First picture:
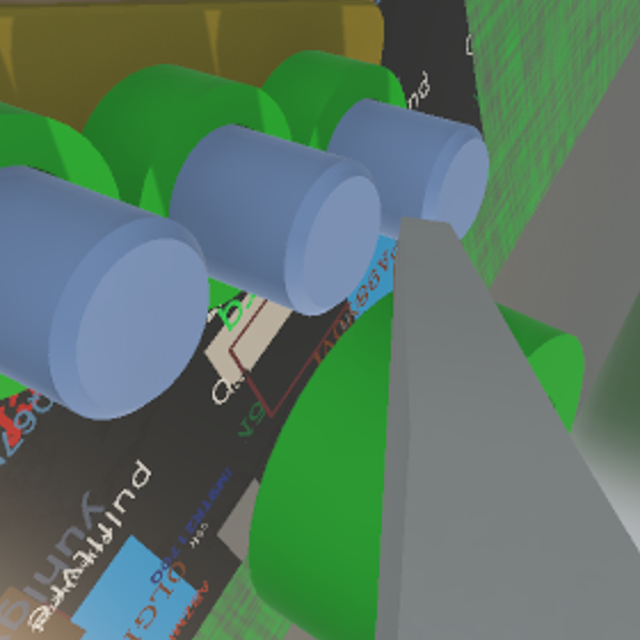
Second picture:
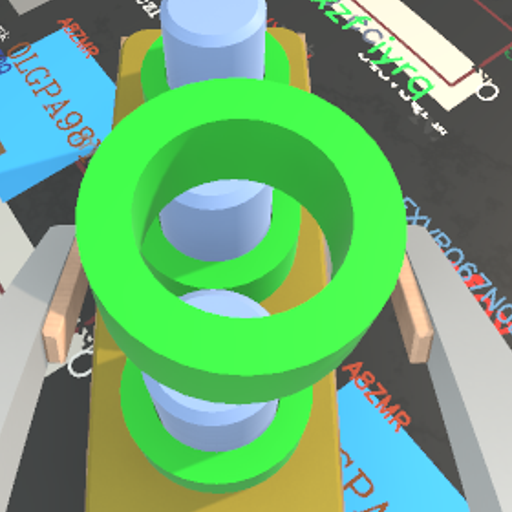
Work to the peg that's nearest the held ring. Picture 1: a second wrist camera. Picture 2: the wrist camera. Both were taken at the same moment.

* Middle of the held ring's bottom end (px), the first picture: (369,444)
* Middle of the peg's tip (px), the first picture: (148,325)
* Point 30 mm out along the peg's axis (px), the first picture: (358,419)
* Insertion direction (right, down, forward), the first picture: [-0.85, -0.32, 0.42]
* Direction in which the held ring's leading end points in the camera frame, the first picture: [-0.82, -0.38, 0.43]
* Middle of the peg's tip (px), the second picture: (212,352)
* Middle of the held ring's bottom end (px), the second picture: (236,263)
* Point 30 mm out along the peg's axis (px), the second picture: (205,281)
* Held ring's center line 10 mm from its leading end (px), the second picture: (240,231)
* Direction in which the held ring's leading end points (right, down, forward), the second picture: [-0.05, 0.53, 0.85]
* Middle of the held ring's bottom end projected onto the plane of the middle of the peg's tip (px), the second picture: (236,337)
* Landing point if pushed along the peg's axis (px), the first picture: (162,349)
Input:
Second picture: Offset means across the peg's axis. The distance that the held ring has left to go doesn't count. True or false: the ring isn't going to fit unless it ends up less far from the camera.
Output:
True
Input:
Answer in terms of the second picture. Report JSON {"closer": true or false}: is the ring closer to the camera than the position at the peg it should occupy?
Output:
{"closer": false}
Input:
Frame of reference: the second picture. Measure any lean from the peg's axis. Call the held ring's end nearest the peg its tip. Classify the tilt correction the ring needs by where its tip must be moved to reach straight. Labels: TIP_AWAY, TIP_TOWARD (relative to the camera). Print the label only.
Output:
TIP_TOWARD
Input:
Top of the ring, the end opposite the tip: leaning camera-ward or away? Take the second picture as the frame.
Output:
Camera-ward
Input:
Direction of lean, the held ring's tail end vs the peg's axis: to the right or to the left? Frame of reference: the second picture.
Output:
Right
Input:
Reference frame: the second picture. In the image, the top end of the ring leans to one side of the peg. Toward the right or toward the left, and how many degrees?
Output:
Toward the right, 3.0°
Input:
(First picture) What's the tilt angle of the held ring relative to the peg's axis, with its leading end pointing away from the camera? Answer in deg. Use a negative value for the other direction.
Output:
0.3
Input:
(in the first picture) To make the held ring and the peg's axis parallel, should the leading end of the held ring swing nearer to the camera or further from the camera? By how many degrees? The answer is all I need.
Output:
0.3 degrees nearer
